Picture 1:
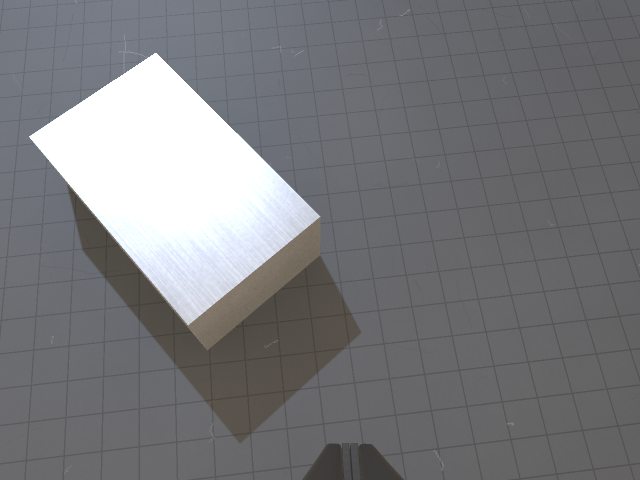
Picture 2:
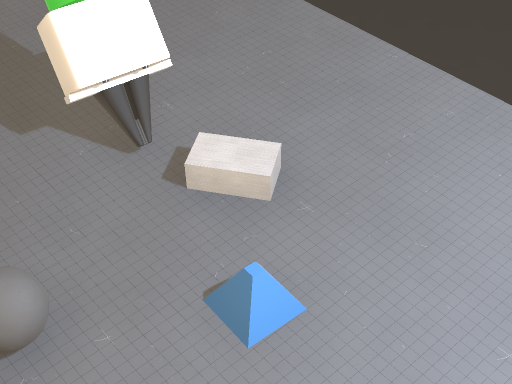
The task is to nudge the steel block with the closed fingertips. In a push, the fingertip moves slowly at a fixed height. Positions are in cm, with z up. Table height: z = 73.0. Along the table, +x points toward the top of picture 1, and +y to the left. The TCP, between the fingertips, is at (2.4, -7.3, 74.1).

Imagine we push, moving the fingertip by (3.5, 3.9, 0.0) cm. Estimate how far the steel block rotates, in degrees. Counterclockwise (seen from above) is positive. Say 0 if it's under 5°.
-10
